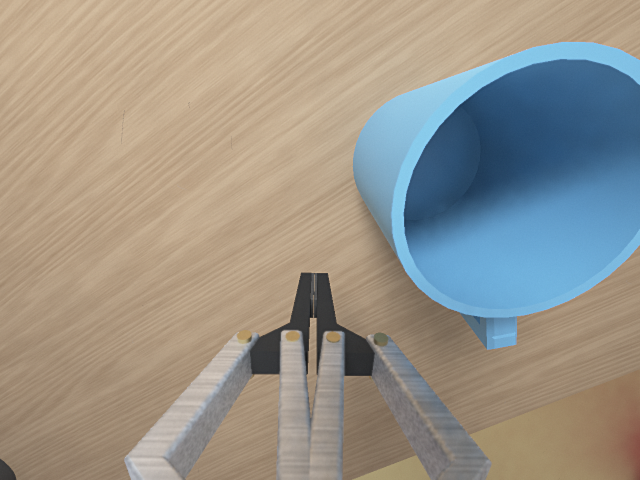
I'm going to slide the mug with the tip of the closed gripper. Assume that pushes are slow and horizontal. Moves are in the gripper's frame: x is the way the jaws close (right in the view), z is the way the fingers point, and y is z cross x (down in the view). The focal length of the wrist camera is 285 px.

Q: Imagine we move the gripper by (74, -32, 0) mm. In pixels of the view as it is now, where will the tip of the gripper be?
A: (484, 222)

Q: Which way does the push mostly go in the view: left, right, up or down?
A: right

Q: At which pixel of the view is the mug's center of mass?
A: (447, 186)

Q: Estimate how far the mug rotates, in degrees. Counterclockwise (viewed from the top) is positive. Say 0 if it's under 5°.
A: 44
